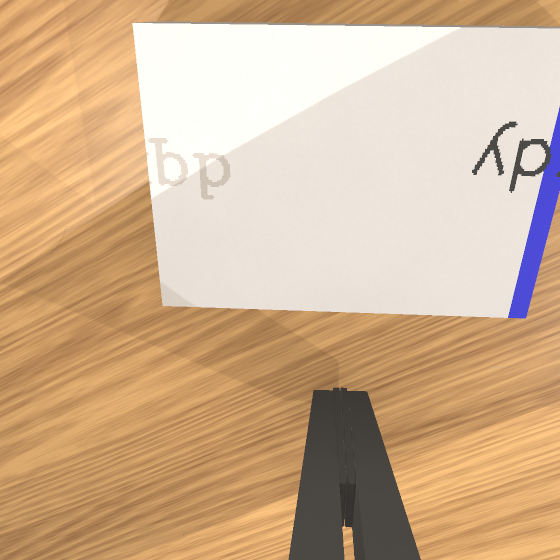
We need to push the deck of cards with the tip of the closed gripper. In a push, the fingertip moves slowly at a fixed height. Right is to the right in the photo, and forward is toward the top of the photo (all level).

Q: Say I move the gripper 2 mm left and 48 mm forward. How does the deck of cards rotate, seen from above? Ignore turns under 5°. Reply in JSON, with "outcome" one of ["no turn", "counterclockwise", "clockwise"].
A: {"outcome": "no turn"}
